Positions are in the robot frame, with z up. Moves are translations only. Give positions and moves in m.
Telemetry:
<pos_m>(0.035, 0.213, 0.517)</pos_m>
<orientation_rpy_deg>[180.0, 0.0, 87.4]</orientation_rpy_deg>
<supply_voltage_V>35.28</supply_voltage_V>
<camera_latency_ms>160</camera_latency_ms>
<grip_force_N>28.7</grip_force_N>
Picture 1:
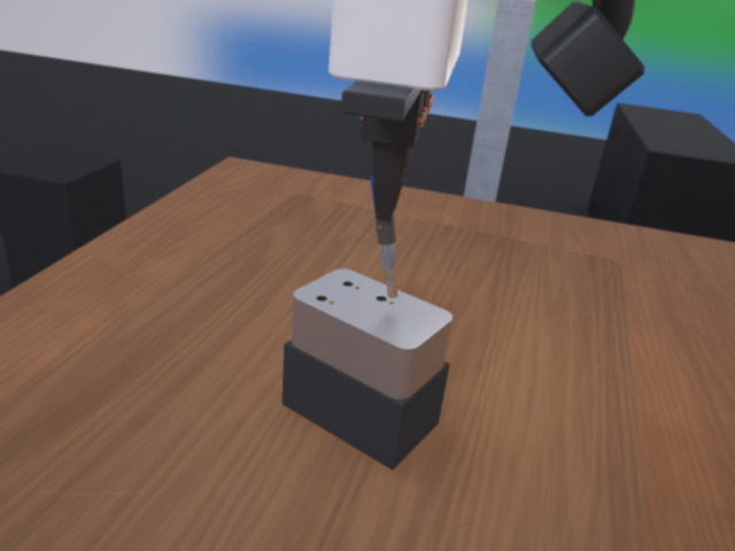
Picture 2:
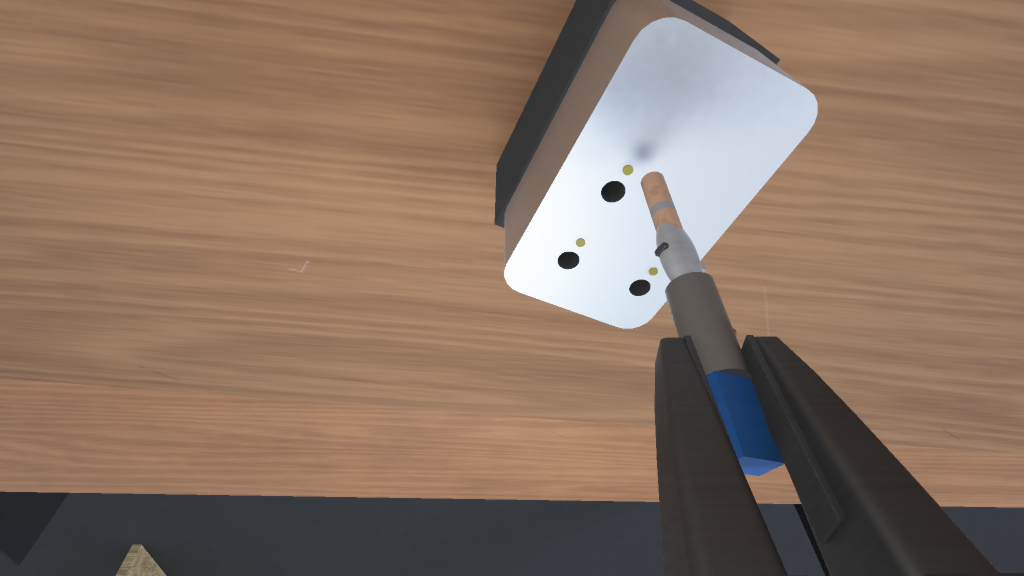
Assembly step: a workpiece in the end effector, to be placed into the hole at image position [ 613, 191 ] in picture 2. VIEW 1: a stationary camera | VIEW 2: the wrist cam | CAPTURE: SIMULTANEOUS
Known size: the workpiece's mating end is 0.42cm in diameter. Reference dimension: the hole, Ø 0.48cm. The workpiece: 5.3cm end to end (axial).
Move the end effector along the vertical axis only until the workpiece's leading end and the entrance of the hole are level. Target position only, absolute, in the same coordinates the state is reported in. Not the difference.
(0.035, 0.213, 0.512)

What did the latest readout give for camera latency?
160 ms
